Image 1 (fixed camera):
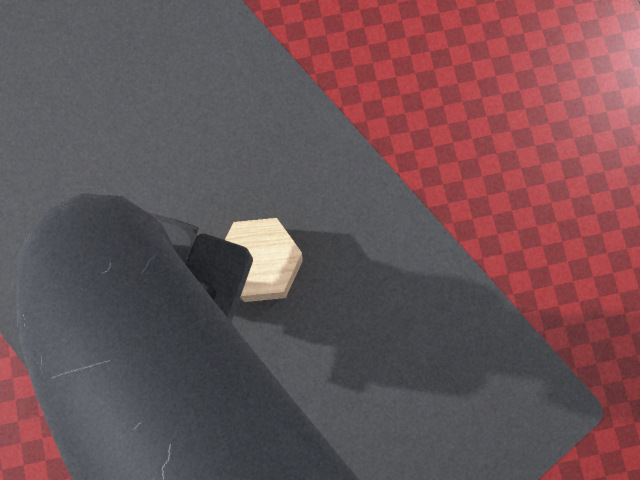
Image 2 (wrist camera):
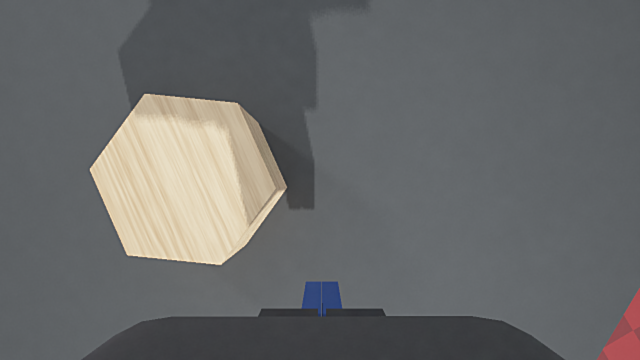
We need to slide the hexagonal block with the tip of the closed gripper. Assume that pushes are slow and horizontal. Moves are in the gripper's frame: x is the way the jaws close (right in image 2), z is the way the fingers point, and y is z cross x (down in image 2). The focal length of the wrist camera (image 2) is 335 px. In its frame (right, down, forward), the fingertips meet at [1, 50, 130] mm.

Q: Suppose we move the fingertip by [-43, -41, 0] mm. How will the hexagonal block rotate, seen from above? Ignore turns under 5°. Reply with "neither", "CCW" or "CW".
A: neither

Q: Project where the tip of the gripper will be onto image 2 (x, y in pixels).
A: [210, 202]

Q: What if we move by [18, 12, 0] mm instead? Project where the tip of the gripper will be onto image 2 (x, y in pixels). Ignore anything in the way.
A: [369, 338]

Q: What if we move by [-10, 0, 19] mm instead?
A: [298, 292]

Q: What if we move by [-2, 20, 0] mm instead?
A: [317, 359]
